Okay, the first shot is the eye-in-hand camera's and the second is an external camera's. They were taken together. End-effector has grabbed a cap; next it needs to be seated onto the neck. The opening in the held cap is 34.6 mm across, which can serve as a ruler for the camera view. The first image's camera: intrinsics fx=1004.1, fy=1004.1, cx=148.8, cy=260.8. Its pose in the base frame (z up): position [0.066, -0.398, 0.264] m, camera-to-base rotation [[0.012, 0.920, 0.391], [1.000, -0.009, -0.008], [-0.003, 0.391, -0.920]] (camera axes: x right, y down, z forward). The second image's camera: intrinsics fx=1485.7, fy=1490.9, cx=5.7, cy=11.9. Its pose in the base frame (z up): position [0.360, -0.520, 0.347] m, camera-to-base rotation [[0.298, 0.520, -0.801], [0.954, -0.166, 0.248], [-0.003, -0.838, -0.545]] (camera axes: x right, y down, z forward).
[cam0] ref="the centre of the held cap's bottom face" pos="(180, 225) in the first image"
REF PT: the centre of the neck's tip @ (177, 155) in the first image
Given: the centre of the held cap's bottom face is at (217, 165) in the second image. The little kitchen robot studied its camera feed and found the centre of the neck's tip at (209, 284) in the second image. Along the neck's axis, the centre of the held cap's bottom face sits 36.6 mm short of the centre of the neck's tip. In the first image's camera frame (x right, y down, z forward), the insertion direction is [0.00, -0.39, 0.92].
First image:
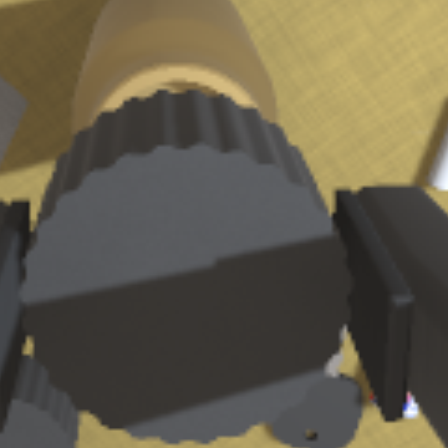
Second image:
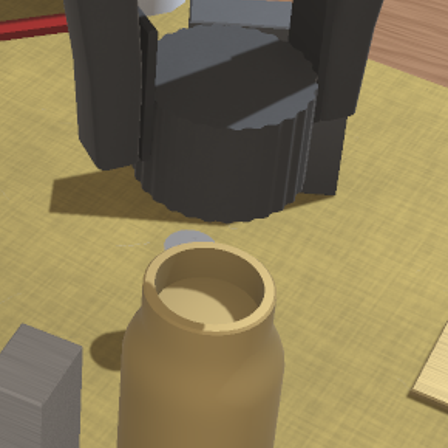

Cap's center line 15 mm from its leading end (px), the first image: (183, 267)
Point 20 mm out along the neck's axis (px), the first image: (180, 192)
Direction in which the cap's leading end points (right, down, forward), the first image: [0.00, -0.40, 0.92]
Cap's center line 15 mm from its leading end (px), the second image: (223, 113)
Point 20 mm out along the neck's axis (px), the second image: (215, 222)
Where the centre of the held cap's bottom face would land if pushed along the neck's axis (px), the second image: (206, 283)
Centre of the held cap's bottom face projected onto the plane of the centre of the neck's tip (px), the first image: (175, 151)

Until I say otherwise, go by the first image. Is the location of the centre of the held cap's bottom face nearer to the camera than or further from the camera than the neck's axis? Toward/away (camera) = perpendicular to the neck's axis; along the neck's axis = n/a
Nearer

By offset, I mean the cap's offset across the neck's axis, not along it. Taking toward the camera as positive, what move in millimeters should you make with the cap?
-1 mm

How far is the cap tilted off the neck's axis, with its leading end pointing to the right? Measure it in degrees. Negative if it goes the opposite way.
0
